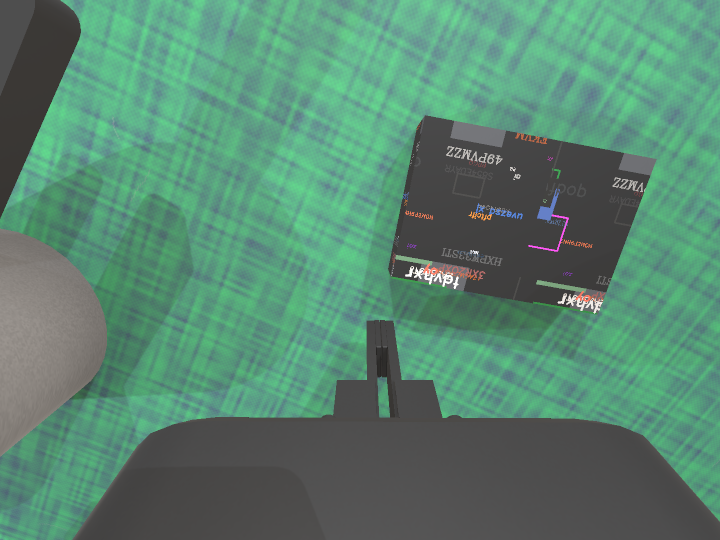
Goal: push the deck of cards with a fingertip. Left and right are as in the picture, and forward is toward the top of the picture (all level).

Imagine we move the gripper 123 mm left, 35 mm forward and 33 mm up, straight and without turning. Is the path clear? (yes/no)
yes

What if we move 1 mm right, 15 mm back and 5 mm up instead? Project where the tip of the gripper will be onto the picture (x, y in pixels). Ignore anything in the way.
(382, 368)

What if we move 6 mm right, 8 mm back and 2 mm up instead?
(391, 351)
